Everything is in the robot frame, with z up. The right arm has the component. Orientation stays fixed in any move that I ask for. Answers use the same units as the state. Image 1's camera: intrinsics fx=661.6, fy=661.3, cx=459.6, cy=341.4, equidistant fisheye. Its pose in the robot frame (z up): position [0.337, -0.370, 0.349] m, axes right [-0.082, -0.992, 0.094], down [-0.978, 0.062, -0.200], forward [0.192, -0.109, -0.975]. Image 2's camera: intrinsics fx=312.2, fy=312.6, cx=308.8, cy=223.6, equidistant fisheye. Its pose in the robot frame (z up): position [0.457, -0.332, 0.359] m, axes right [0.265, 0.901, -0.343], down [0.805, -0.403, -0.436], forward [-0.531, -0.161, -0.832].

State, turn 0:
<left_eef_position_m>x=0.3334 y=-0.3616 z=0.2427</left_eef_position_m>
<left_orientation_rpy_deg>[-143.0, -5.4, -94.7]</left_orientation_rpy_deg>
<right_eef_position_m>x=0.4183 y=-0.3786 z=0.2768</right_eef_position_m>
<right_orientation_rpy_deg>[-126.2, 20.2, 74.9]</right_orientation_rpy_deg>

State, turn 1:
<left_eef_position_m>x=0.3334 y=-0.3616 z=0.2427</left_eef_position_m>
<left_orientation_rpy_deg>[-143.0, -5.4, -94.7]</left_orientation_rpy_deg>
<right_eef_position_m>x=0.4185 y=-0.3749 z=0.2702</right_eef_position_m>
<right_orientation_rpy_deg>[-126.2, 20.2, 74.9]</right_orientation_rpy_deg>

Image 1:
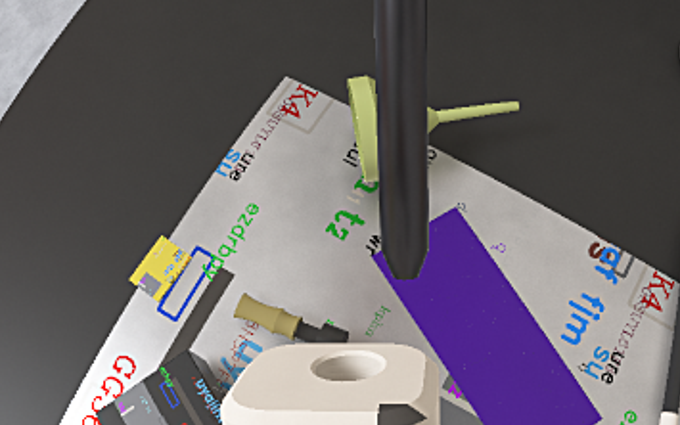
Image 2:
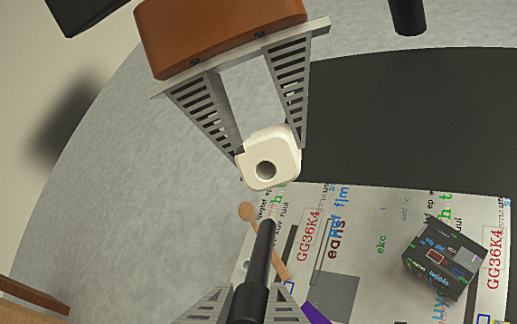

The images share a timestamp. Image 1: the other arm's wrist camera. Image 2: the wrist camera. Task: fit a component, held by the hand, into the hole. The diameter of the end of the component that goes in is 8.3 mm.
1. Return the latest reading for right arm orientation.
[-126.2, 20.2, 74.9]

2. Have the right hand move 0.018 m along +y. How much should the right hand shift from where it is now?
x=0.0000 y=0.0180 z=0.0000

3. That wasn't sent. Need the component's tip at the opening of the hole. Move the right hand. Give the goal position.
x=0.4010 y=-0.3653 z=0.2855
